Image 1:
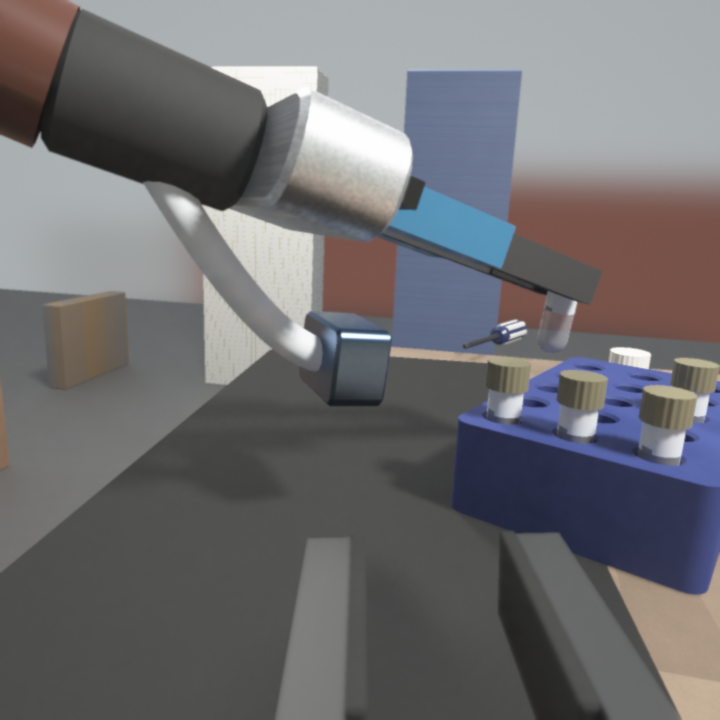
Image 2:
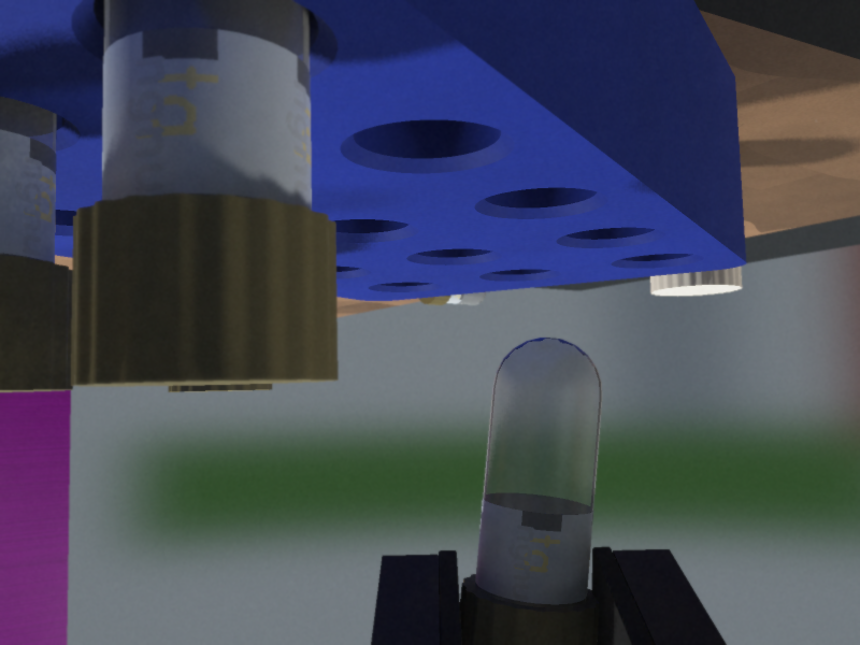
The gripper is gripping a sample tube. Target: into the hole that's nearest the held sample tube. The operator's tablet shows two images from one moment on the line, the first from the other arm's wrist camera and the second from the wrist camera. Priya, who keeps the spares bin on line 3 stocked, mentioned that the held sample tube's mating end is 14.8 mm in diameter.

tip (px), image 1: (549, 352)
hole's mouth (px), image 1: (552, 387)
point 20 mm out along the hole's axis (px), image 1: (557, 351)
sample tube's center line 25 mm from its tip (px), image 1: (560, 305)
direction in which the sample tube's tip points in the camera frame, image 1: [-0.12, 0.94, 0.33]
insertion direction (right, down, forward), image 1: [-0.04, 0.97, 0.24]
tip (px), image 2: (551, 338)
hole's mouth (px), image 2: (540, 204)
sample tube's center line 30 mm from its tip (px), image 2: (532, 560)
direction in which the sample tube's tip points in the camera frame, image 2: [0.09, -0.99, 0.05]
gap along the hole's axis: 20 mm
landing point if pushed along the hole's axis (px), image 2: (546, 195)
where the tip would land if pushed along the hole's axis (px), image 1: (544, 388)

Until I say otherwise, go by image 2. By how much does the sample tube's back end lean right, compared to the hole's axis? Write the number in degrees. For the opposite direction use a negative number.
-7

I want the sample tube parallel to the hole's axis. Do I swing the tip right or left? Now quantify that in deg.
left, 7°

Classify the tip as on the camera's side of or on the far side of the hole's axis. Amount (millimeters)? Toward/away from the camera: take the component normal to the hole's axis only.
camera's side, 5 mm

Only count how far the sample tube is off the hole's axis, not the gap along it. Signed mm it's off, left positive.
-1 mm

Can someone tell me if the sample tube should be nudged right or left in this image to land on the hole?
It should be nudged left.

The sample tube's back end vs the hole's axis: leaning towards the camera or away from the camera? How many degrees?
away, 1°

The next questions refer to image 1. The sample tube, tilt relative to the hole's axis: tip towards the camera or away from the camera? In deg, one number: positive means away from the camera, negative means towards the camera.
4

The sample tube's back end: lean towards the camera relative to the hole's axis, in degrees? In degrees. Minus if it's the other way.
4
